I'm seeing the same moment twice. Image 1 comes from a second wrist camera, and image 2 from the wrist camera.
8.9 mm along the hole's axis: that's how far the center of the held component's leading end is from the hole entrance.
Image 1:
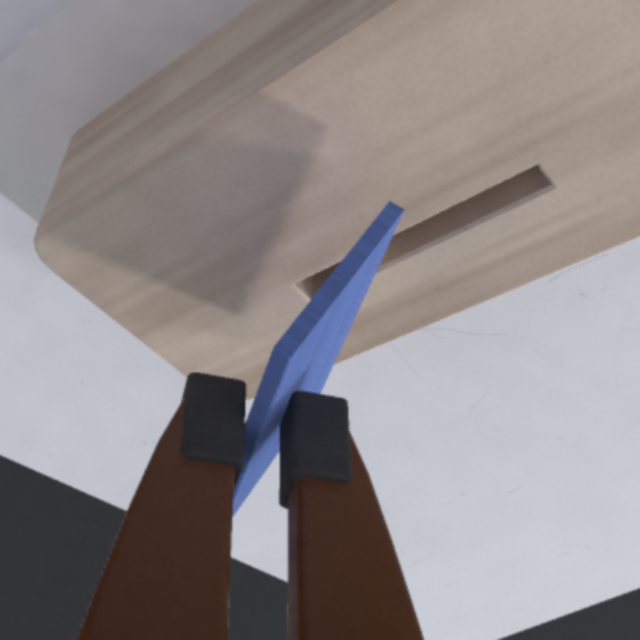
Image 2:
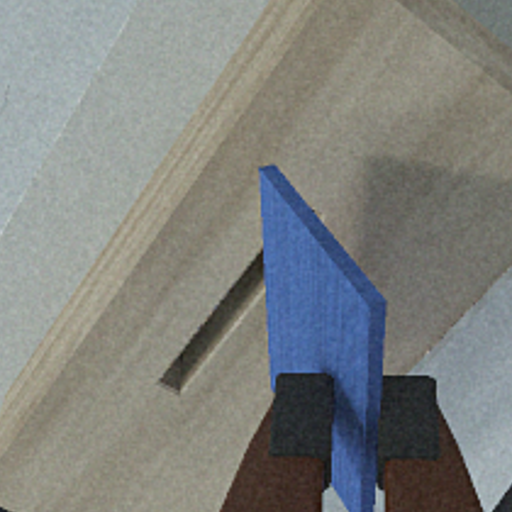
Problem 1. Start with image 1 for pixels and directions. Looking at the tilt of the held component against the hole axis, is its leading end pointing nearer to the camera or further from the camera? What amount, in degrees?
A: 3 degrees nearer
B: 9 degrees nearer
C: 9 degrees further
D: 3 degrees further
C
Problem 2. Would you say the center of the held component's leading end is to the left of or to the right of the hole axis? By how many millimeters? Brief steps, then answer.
Leading end at [351, 307], hole at [413, 240]
Gap along the axis ≈ 8.9 mm
Pushed straight in, it lands at [355, 269]
Its miss has a component of 54.6 px to the left
Scale that way ≈ 5.91 px/mm
Offset = 54.6 / 5.91 = 9.2 mm
So: left, 9.2 mm
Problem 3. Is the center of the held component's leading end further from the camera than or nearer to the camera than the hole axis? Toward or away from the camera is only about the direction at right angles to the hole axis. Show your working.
Image 1: leading end at [351, 307], hole at [413, 240]
Image 2: leading end at [272, 286], hole at [235, 305]
Let g be the gap along the axis, d the offset away from image 1's camera, and s the offset to the right in image 1
s ≈ -9.2 mm
In image 1 it looks 11.5 mm out along the axis: 0.68 g + 0.73 d + 0.03 s = 11.5
In image 2 it looks -3.4 mm out along the axis: 0.57 g - 0.77 d + 0.28 s = -3.4
Solving: g = 9.0 mm, d = 7.7 mm
So: further
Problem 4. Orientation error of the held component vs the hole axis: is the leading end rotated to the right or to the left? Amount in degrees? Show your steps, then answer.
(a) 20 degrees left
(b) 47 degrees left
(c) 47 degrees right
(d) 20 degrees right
Leading end at [351, 307]
30 mm back along its center line: [268, 419]
If it were straight, that would be at [334, 453]
The difference has a component of 68.7 px to the left
At about 6.64 px/mm, that's 68.7 / 6.64 = 10.3 mm
Its rear end leans asin(10.3 / 30) = 20° that way, so its leading end points to the right
So: d
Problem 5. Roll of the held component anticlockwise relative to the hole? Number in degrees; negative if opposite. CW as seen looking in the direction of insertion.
37
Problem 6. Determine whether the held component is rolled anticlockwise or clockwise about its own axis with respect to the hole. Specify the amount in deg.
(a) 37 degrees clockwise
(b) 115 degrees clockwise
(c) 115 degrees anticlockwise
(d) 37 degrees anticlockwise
d
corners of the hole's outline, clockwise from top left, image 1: [294, 286], [537, 166], [551, 187], [310, 301]
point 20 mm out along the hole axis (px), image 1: [407, 330]
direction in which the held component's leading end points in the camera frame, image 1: [0.45, -0.65, 0.61]
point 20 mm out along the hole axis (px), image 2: [234, 373]
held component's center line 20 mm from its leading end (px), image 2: [321, 356]
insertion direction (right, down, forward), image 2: [-0.10, -0.68, 0.72]
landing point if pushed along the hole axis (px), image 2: [271, 257]
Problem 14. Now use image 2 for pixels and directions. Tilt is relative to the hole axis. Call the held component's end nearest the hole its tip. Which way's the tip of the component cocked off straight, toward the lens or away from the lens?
Toward
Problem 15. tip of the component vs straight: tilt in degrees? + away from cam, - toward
-2°
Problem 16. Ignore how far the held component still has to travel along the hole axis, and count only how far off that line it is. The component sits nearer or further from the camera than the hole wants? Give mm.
Nearer, 10.2 mm.
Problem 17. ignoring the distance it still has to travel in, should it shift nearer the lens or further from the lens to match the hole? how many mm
further from the lens, 10.2 mm
